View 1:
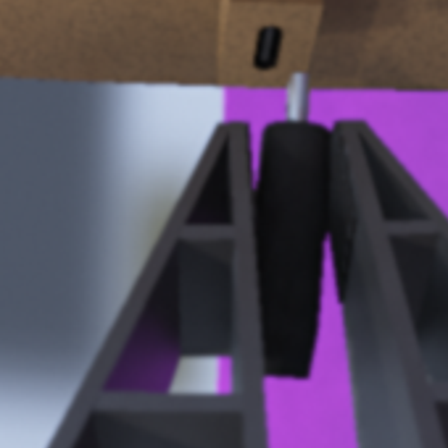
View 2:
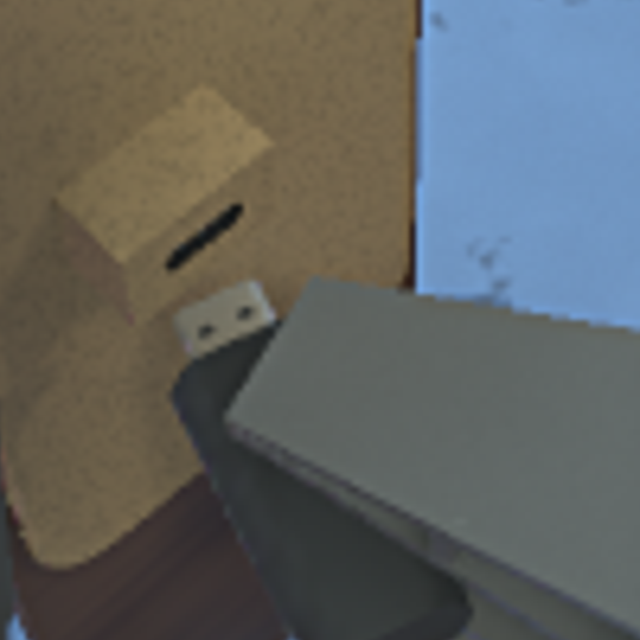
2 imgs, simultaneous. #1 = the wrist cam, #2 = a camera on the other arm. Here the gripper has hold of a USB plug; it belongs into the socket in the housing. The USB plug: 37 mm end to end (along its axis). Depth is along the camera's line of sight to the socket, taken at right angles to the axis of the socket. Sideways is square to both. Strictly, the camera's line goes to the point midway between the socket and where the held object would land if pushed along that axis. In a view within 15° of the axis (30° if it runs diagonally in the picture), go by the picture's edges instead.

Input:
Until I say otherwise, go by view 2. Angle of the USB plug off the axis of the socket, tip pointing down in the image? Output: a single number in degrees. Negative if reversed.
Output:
-16
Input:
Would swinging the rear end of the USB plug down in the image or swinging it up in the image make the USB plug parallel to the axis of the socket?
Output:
Up
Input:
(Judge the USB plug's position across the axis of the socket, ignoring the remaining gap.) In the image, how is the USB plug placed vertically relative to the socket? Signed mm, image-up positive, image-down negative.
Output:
-3.5 mm
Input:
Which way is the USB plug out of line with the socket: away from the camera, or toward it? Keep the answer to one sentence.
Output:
It is out of line away from the camera.
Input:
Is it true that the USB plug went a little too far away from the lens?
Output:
Yes
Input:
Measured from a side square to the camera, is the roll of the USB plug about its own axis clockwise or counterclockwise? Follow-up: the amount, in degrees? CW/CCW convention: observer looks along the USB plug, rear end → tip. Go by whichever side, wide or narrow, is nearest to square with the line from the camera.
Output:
Unclear from this view: somewhere between 33° clockwise and 1° clockwise. I'd look again from closer, or from another side.
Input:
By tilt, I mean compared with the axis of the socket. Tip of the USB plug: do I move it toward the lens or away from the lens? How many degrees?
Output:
Toward the lens, 11°
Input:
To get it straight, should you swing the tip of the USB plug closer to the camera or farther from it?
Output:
closer
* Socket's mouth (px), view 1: (267, 48)
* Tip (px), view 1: (299, 81)
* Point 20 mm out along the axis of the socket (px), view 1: (276, 187)
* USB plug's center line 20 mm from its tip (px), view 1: (287, 239)
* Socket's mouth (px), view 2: (204, 237)
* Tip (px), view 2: (213, 301)
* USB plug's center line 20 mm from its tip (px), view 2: (310, 480)
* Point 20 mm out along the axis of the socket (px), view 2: (366, 384)
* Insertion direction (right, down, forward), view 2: [-0.68, -0.55, 0.49]
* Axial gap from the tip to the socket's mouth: 3.4 mm
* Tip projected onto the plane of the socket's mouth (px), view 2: (188, 277)
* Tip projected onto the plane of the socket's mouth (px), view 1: (297, 60)
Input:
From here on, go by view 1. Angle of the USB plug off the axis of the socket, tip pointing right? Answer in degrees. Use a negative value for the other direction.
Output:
8
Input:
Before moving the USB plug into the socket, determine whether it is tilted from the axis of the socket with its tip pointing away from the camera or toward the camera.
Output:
Toward
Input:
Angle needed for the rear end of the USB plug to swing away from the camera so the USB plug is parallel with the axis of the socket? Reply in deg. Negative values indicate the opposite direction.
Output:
-17
